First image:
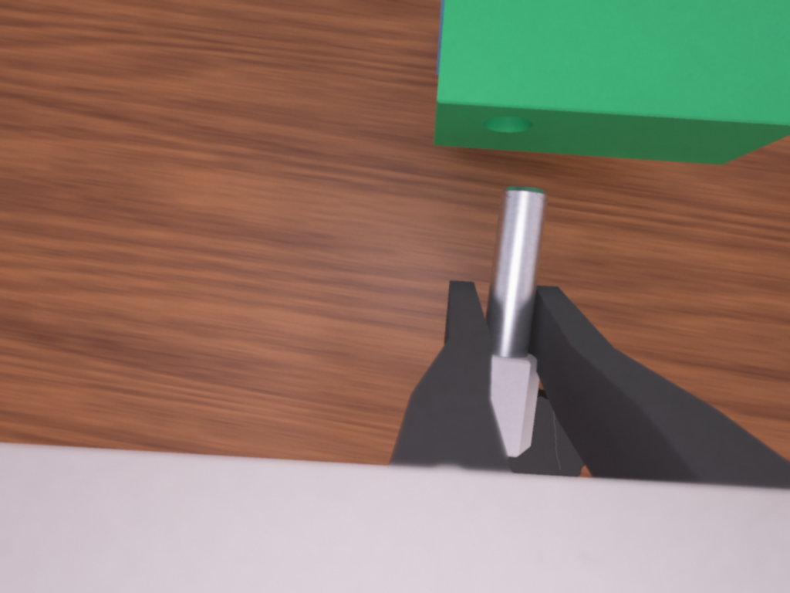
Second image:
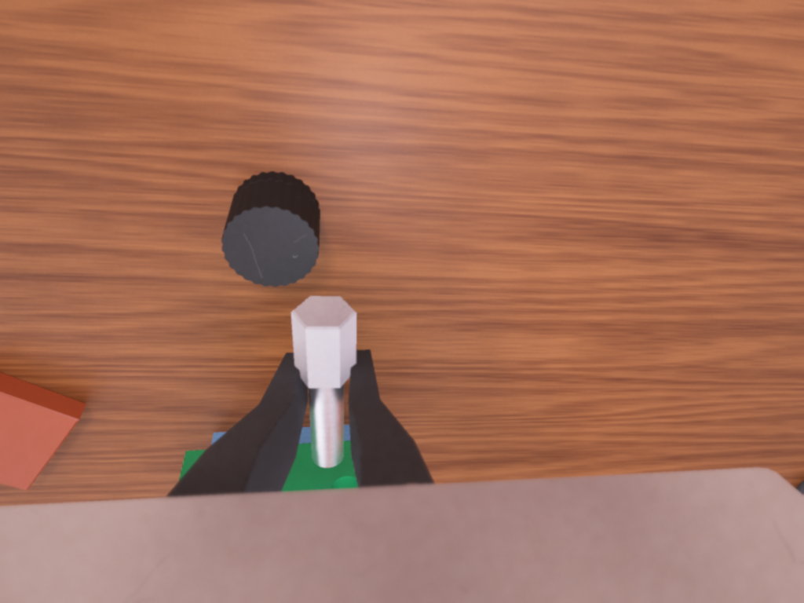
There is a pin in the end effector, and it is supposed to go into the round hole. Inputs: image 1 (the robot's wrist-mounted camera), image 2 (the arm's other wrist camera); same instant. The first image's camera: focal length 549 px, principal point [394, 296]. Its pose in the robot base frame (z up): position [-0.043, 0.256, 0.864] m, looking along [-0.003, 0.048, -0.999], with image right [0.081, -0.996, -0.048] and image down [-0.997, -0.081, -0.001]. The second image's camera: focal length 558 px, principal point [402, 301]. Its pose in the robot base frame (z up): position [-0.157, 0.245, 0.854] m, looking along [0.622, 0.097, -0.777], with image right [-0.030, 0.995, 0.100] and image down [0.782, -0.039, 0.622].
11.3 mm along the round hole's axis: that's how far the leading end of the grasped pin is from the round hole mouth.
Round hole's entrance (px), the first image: [507, 124]
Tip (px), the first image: [525, 189]
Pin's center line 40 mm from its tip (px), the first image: [500, 386]
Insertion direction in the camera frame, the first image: [0.08, -1.00, 0.00]
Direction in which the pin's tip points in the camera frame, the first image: [0.11, -0.99, -0.07]
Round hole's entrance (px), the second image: [346, 489]
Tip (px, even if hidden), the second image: [328, 457]
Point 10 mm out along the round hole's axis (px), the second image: [345, 469]
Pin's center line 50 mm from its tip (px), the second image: [324, 317]
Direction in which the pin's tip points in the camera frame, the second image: [-0.06, 0.82, 0.56]
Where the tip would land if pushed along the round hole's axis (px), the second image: [330, 479]
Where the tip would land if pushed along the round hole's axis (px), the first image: [529, 132]
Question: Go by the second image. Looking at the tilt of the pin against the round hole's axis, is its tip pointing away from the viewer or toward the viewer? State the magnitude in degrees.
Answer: Toward, 4°
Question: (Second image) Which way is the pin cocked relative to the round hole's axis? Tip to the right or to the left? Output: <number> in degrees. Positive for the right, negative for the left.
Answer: -2
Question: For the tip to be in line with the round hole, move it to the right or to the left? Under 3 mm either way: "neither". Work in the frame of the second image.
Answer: Right
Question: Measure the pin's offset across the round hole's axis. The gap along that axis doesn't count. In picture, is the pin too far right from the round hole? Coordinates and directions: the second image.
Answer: No
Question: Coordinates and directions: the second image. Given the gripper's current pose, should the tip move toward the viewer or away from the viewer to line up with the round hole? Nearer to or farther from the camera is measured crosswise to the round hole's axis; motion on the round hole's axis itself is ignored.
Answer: Toward
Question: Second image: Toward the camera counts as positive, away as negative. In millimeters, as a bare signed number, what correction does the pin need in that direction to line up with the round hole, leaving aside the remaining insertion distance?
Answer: 4.1
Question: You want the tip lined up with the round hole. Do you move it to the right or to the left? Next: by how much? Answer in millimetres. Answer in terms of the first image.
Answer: Left, 4.3 mm
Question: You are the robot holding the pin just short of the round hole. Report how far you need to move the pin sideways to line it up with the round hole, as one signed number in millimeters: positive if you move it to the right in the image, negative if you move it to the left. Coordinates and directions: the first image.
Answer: -4.3 mm
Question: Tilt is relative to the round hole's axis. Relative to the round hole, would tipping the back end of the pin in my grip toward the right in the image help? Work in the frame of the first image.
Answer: Yes
